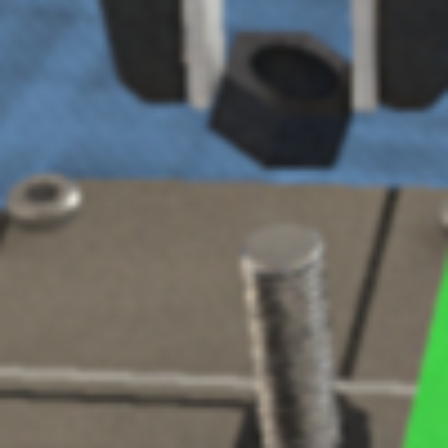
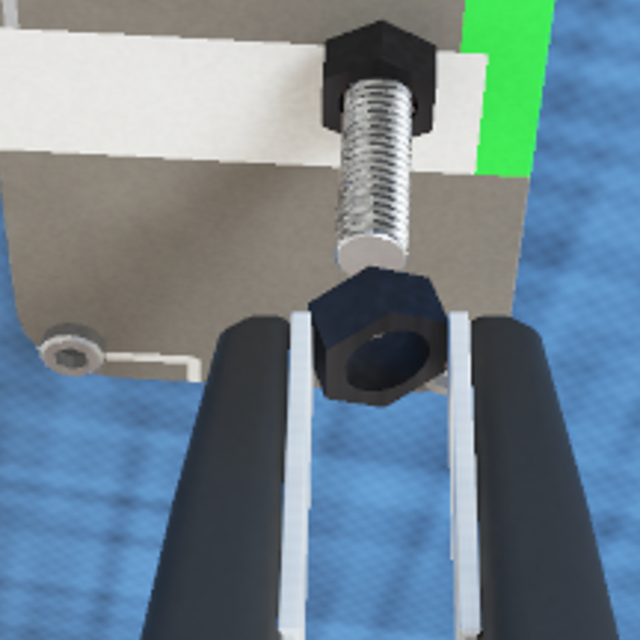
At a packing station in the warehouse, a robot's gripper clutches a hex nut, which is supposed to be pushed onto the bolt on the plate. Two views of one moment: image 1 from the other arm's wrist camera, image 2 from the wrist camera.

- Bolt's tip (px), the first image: (281, 246)
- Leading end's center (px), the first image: (276, 129)
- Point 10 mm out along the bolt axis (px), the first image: (268, 130)
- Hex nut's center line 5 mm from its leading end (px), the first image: (294, 72)
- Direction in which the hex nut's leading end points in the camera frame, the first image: [-0.23, 0.71, 0.66]
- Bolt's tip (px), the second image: (370, 258)
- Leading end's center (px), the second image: (366, 312)
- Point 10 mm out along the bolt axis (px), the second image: (366, 356)
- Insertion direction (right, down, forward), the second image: [0.03, -0.75, 0.67]
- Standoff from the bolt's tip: 0.8 cm
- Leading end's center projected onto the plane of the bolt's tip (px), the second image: (370, 233)
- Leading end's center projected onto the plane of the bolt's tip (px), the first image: (286, 222)

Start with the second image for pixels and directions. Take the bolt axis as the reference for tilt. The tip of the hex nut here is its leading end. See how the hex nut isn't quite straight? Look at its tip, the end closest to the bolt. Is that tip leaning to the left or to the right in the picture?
Left

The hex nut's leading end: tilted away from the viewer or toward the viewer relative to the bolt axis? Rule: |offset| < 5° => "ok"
ok

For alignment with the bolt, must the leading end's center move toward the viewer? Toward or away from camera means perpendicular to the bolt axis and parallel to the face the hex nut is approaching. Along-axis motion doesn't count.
No

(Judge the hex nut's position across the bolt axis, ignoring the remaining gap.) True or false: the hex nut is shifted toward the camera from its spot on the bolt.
True

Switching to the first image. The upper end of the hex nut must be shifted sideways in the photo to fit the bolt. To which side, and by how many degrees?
Left, 20°

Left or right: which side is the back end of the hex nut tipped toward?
Right
